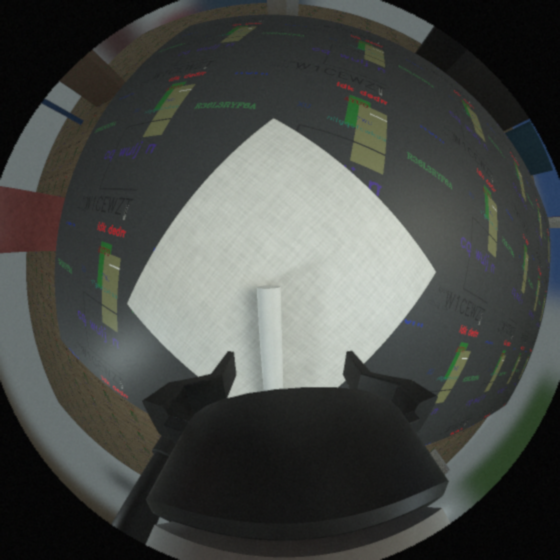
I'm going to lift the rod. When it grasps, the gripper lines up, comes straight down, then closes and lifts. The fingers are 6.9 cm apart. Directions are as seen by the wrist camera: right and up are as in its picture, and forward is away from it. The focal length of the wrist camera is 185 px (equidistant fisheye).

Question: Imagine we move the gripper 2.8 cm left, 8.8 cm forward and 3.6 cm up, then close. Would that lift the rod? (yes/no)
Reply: yes
